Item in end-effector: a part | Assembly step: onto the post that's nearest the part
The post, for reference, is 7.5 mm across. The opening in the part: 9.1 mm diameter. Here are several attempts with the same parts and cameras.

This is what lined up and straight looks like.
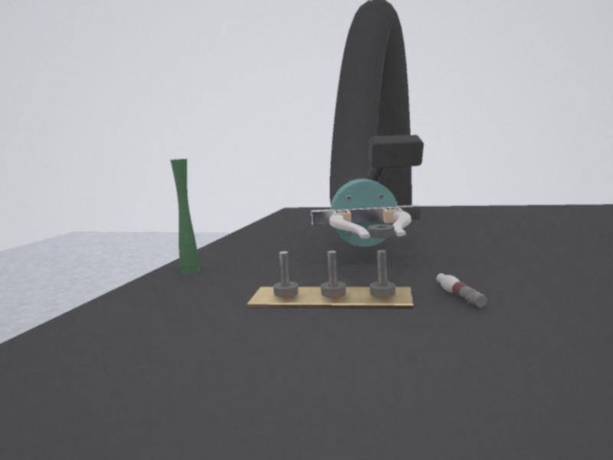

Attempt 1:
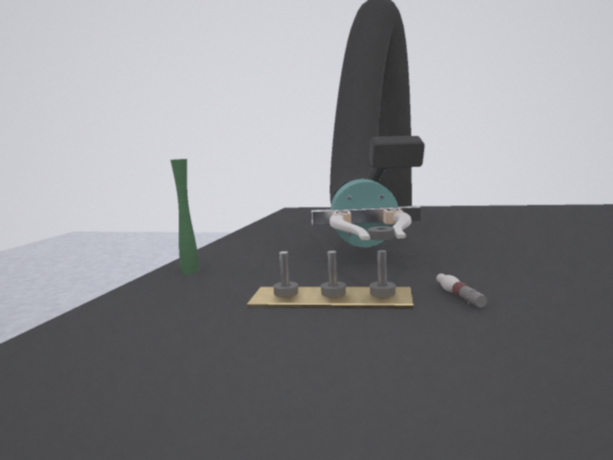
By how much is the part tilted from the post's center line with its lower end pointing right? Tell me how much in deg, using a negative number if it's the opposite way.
0
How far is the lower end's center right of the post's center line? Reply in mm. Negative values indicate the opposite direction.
0
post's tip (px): [381, 251]

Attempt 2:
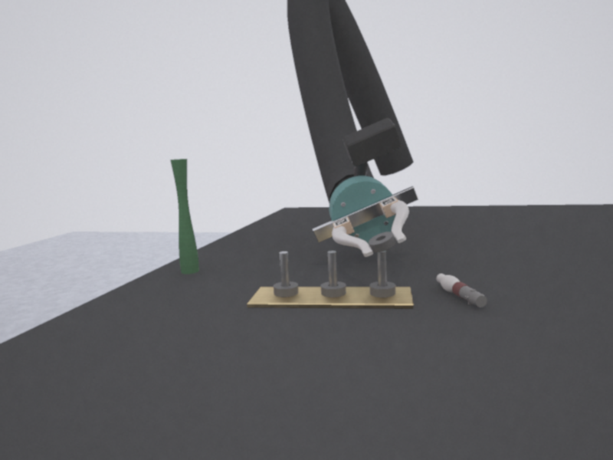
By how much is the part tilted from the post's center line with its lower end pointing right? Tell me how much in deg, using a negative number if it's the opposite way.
+20
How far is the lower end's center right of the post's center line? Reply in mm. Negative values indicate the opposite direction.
+2
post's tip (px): [381, 251]
